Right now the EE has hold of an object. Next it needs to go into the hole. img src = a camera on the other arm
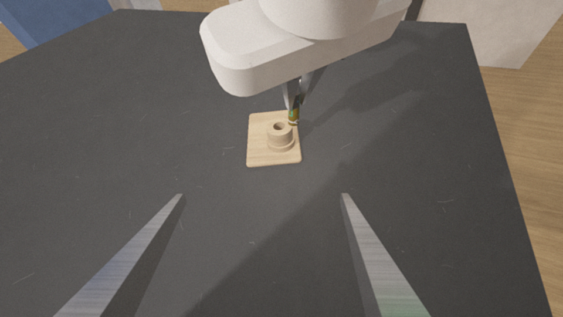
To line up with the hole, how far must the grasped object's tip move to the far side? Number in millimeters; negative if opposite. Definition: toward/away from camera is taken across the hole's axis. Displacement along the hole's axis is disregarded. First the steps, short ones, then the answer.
Tip at (293, 122), hole at (279, 126)
Gap along the axis ≈ 1.6 mm
Pushed straight in, it lands at (293, 124)
Its miss has a component of 0.5 px to the far side
Scale that way ≈ 0.71 px/mm
Offset = 0.5 / 0.71 = 0.7 mm
Final answer: -0.7

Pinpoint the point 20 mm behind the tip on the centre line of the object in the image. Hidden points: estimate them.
(293, 105)

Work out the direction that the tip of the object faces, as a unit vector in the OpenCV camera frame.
[0.03, 0.66, 0.75]

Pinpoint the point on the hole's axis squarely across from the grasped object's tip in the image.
(278, 124)

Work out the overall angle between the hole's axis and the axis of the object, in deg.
4°
